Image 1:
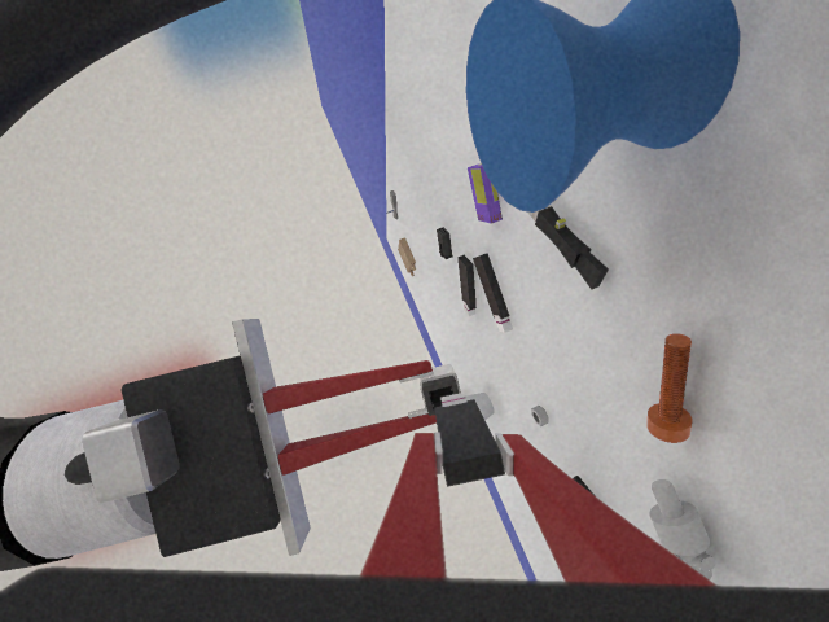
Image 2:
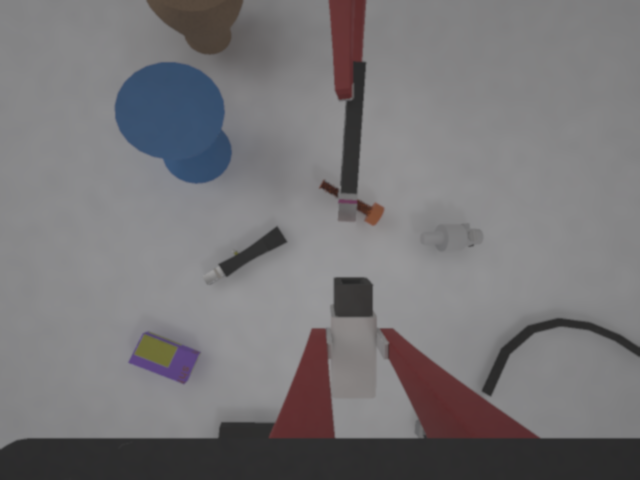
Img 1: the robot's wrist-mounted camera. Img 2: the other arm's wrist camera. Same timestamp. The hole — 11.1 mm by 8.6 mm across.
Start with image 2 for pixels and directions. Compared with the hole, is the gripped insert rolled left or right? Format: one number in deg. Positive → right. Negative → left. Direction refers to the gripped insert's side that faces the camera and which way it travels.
-1
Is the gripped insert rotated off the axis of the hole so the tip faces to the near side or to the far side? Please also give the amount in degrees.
0°
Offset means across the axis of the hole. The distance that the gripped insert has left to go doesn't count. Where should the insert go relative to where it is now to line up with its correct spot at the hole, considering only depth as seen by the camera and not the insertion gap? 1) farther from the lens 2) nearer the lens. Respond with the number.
2
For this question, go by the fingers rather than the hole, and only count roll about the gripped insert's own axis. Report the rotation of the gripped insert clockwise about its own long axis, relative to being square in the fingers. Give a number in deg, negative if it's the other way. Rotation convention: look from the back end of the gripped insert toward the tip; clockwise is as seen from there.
-13
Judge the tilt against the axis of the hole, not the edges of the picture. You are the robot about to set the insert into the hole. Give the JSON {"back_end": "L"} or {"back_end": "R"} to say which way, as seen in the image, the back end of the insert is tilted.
{"back_end": "R"}
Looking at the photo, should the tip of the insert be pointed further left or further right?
It should be pointed further right.
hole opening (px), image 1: (442, 397)
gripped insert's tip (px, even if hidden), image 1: (453, 402)
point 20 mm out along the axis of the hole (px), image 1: (444, 407)
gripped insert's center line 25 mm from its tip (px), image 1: (459, 423)
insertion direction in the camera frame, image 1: [0.02, 0.00, 1.00]
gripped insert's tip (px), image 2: (345, 221)
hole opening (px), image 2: (352, 280)
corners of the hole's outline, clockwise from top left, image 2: (340, 278), (360, 278), (364, 283), (342, 283)
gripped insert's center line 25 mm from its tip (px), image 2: (349, 161)
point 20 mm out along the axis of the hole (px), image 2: (352, 231)
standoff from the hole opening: 24.1 mm
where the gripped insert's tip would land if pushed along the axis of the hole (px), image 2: (345, 278)
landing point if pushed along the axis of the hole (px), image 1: (449, 391)
